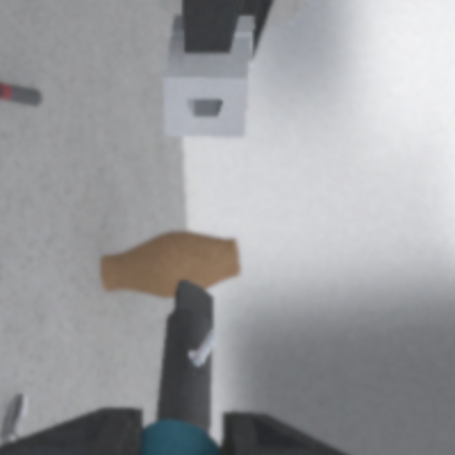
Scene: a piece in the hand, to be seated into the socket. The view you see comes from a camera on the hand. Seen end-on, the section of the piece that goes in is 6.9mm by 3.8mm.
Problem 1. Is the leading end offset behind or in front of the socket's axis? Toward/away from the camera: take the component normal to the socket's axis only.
In front

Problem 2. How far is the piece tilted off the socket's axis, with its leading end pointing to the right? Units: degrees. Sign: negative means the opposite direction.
-1

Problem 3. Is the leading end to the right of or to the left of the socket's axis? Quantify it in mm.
1.9 mm right

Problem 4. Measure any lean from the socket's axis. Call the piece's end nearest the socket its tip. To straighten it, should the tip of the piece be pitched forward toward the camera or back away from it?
The tip should be pitched forward toward the camera.

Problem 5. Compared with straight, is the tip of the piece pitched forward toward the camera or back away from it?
The tip is pitched back away from the camera.

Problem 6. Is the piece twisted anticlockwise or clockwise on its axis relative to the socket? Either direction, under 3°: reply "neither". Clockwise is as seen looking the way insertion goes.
Clockwise

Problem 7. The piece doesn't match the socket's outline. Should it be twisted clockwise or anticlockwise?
anticlockwise

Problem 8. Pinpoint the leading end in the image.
(192, 287)

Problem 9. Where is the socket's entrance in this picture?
(205, 108)

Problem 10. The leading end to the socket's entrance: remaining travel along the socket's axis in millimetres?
50.8 mm

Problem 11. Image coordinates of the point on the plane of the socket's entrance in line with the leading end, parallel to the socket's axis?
(214, 104)

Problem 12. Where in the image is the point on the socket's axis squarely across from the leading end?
(181, 290)
